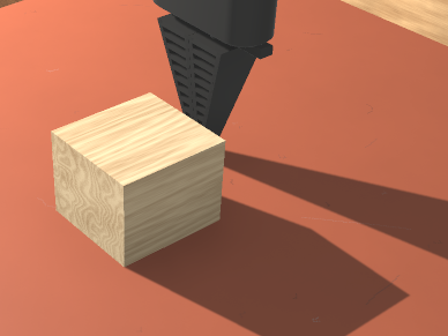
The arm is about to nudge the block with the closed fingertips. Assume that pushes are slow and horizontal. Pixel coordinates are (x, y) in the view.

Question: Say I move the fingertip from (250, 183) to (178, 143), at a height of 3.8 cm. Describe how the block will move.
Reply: It slides, and turns counterclockwise by about 30° (seen from above).

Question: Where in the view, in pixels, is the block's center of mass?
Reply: (137, 176)
